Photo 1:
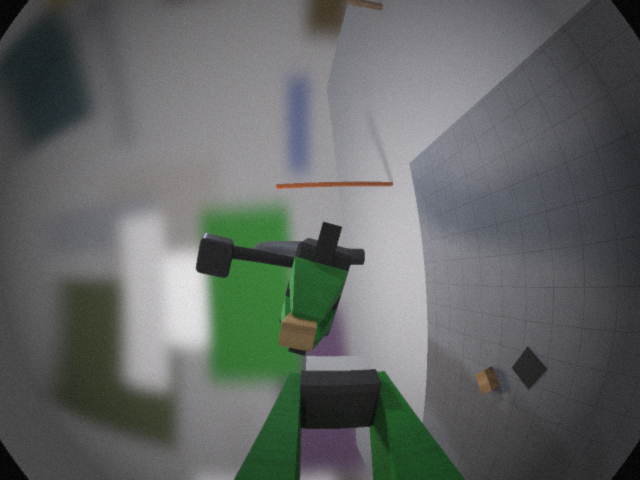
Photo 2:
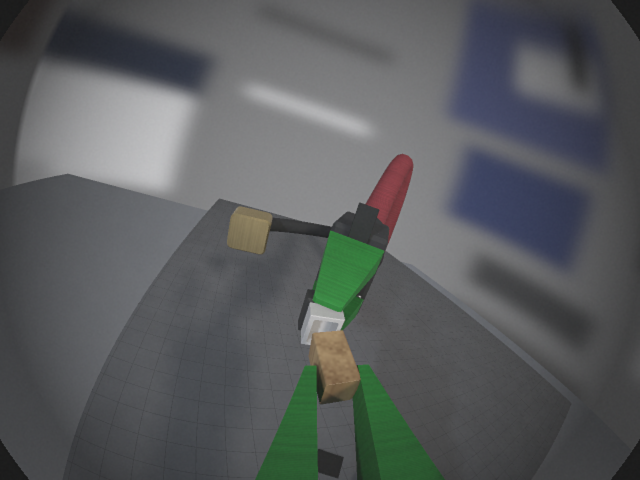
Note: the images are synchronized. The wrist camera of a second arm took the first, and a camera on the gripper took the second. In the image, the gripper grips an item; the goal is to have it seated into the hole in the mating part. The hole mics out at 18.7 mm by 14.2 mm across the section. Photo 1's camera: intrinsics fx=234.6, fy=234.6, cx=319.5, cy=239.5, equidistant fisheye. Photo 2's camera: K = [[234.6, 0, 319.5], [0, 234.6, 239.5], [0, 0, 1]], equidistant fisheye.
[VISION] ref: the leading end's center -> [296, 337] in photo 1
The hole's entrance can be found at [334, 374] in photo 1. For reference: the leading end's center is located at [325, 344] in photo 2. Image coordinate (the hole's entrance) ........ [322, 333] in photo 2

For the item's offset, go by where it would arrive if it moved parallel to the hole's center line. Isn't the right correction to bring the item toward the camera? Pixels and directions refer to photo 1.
No
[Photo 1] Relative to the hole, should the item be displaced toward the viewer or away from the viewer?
Away from the viewer
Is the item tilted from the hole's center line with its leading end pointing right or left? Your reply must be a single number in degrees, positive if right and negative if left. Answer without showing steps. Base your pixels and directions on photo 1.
-3
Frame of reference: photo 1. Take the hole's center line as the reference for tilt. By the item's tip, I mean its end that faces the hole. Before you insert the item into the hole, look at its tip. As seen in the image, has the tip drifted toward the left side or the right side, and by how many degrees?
The left side, 3 degrees
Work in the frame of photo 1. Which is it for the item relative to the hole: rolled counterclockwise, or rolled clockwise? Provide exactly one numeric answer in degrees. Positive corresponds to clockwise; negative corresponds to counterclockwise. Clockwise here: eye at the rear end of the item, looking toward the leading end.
-9
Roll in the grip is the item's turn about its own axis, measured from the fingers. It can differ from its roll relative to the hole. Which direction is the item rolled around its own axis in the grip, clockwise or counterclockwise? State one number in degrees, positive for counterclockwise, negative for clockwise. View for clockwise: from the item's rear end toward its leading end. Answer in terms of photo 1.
-6
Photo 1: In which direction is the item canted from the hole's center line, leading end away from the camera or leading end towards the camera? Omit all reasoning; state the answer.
Towards
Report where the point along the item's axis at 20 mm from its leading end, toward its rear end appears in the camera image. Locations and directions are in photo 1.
[300, 327]
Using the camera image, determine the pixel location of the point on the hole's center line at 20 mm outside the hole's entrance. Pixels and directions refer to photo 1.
[331, 351]
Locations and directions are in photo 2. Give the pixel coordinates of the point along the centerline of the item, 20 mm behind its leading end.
[336, 383]
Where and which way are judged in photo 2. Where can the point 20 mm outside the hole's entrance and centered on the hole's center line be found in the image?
[325, 360]
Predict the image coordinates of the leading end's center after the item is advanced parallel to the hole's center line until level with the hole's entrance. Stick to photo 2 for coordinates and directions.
[321, 308]
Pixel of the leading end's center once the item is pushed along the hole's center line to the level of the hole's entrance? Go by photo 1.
[292, 362]
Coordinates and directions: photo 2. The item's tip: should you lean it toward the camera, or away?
away
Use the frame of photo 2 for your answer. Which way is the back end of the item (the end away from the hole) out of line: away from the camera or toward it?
Away from the camera
